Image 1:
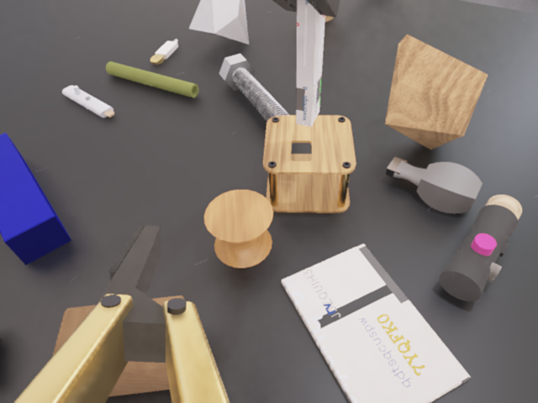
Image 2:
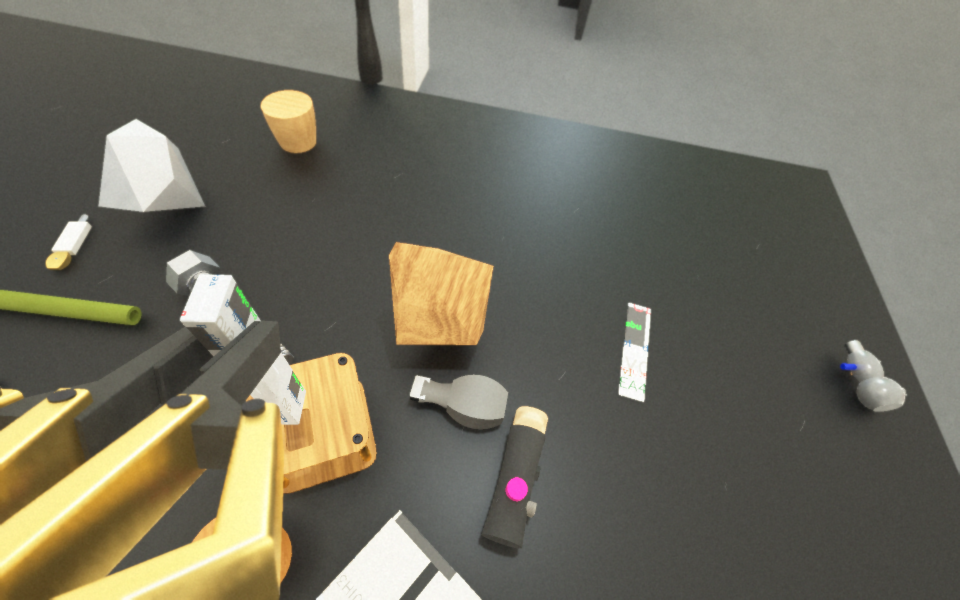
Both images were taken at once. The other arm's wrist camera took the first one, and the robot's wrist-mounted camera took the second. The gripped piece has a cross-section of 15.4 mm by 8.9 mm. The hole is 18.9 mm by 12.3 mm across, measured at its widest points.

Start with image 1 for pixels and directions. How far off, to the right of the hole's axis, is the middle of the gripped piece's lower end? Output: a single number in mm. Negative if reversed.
3.2
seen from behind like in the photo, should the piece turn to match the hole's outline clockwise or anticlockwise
anticlockwise
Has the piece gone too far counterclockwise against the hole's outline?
No
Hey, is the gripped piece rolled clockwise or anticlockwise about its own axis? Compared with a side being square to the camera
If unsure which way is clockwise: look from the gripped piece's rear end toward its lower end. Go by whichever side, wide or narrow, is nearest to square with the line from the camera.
Clockwise
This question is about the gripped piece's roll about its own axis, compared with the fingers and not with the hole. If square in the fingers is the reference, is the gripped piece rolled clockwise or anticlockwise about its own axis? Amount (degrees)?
2.5 deg anticlockwise
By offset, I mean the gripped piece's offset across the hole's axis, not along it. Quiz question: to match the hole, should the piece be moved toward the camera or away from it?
Toward it
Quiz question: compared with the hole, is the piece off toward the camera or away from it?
Away from it
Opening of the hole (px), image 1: (301, 150)
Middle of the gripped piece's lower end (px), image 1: (307, 117)
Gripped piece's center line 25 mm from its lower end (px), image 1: (309, 77)
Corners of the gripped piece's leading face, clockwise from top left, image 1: (304, 108), (319, 111), (311, 127), (295, 124)
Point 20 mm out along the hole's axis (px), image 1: (301, 123)
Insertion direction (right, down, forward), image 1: [0.04, 0.67, 0.74]
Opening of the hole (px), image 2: (298, 429)
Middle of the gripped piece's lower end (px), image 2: (292, 407)
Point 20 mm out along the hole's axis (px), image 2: (286, 415)
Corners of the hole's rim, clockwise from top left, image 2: (282, 414), (309, 407), (314, 444), (286, 452)
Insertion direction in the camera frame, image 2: [-0.09, 0.56, 0.83]
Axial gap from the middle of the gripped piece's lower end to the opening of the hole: 22.5 mm
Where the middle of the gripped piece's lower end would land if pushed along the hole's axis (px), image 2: (305, 423)
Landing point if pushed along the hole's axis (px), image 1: (306, 148)
